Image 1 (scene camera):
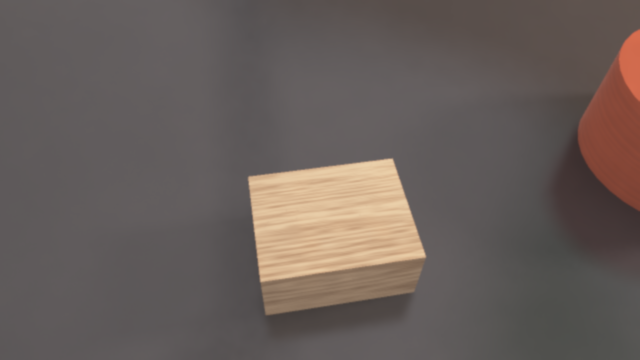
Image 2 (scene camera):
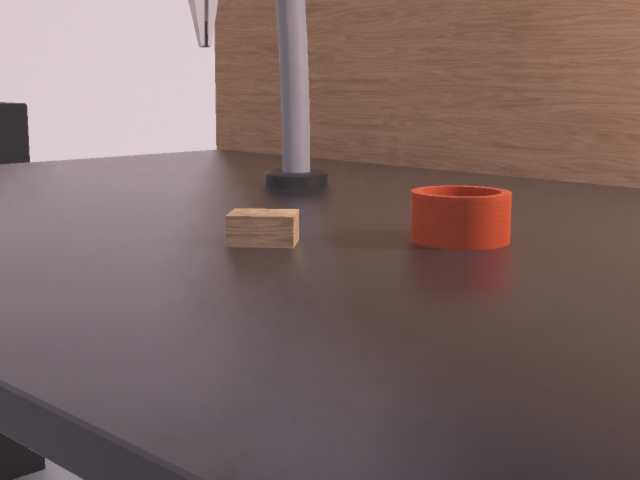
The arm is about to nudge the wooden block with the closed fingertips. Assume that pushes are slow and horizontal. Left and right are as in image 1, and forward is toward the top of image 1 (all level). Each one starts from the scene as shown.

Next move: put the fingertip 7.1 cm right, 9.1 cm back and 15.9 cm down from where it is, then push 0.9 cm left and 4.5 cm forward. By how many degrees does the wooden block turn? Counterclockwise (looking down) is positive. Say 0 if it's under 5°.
-22

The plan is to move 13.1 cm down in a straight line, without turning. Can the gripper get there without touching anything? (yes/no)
yes

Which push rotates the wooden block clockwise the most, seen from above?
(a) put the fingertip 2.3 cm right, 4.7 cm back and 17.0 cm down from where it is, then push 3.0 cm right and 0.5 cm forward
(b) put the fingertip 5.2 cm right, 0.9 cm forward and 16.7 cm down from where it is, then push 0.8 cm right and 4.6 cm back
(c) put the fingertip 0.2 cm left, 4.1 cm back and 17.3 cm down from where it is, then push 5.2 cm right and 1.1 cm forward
(c)

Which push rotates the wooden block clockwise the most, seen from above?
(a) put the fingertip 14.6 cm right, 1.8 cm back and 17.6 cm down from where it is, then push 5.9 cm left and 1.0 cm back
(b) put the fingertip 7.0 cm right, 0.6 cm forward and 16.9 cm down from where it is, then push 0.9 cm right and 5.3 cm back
(b)
